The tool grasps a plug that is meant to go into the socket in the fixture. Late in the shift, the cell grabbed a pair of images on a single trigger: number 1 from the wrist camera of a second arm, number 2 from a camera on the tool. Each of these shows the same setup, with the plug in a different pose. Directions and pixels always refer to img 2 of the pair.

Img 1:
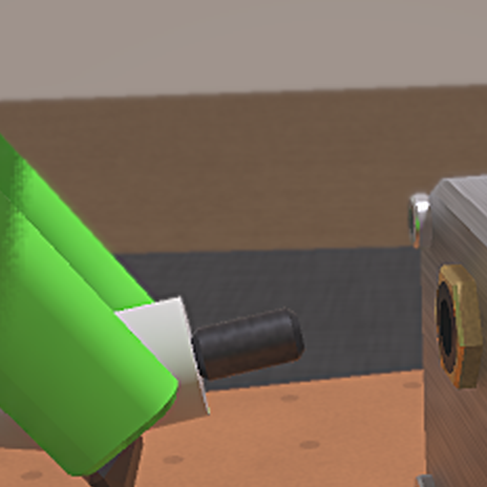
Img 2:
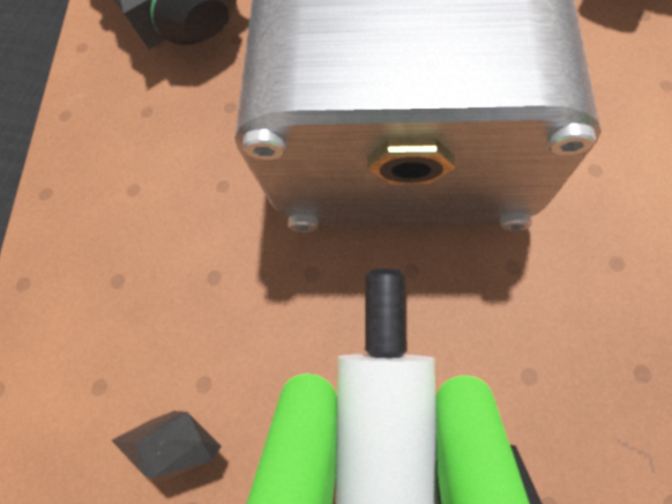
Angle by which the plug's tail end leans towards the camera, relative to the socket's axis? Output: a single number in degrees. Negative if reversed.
-9
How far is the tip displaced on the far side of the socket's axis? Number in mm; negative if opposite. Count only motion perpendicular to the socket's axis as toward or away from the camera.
0
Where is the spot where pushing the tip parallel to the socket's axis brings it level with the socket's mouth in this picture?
[384, 171]
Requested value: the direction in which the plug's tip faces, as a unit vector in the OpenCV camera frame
[0.01, -0.96, 0.28]
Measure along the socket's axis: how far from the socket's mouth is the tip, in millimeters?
14 mm

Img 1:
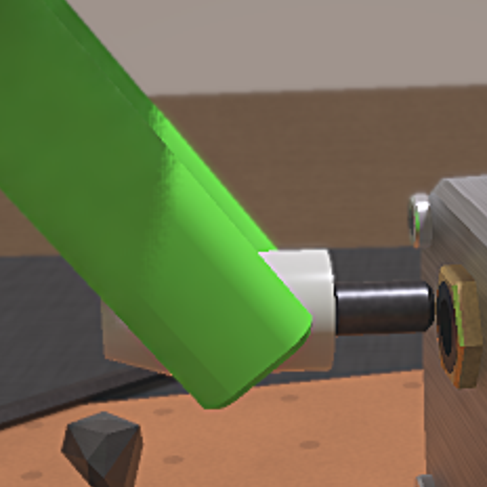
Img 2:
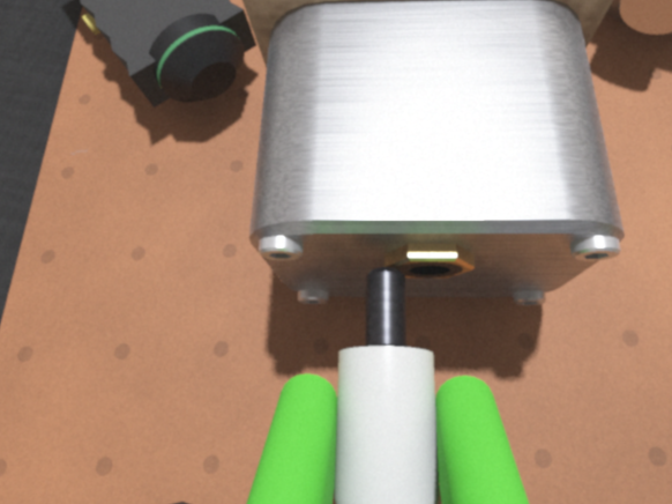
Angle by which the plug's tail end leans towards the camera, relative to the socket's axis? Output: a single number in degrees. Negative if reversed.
+3
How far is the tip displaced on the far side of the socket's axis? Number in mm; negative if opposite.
-1
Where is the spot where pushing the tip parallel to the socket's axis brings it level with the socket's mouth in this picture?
[385, 269]
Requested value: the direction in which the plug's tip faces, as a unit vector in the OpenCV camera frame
[0.02, -0.89, 0.46]
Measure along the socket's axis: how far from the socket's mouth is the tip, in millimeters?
0 mm

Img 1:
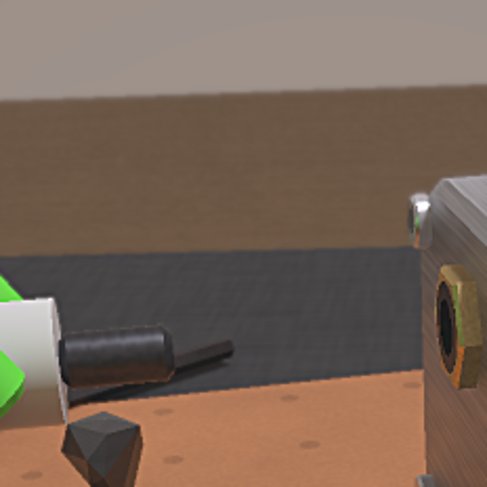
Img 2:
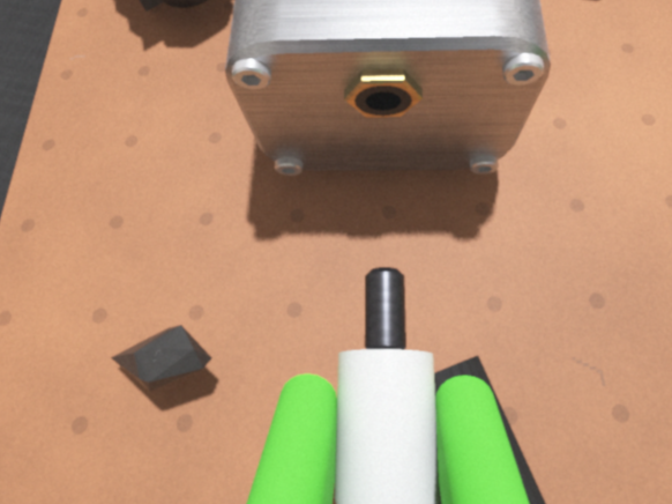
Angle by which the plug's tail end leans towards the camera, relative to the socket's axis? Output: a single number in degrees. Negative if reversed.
0
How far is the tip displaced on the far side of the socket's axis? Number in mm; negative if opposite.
0
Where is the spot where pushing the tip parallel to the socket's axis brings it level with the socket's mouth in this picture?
[383, 101]
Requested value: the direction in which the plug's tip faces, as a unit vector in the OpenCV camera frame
[0.01, -0.91, 0.42]
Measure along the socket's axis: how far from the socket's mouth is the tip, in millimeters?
27 mm

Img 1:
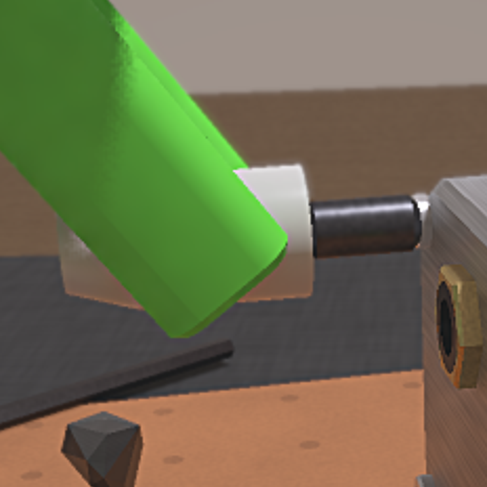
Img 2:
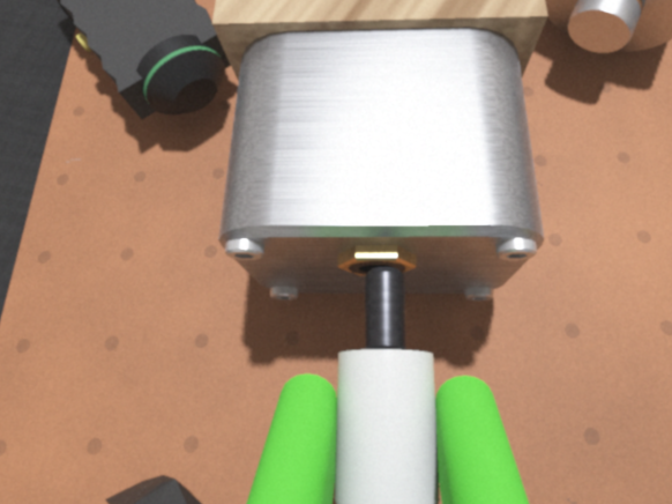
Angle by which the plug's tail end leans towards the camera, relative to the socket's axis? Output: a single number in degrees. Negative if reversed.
0
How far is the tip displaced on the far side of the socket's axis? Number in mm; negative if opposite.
-11
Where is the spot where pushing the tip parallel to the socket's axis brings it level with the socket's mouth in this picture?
[384, 249]
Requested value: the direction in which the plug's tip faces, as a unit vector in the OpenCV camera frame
[0.01, -0.91, 0.42]
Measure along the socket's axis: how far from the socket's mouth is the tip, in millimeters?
3 mm

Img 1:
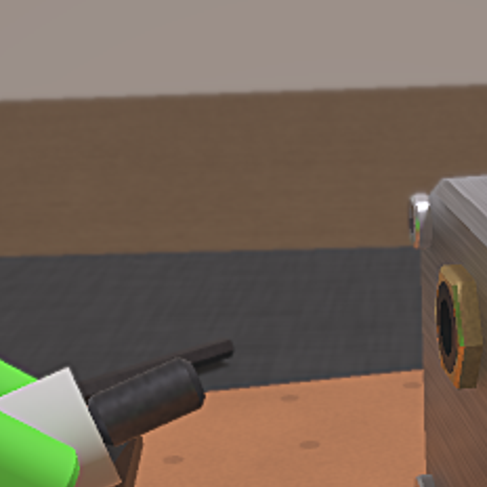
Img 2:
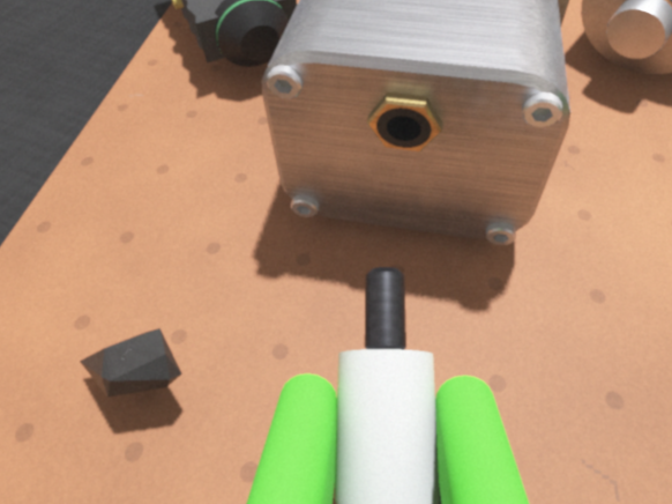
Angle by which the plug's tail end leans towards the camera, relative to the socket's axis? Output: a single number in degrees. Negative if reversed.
-16
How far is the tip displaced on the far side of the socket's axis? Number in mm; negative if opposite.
+3
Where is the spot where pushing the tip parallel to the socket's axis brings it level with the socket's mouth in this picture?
[407, 140]
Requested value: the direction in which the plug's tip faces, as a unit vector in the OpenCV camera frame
[0.01, -0.91, 0.42]
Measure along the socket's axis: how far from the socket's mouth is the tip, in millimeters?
25 mm
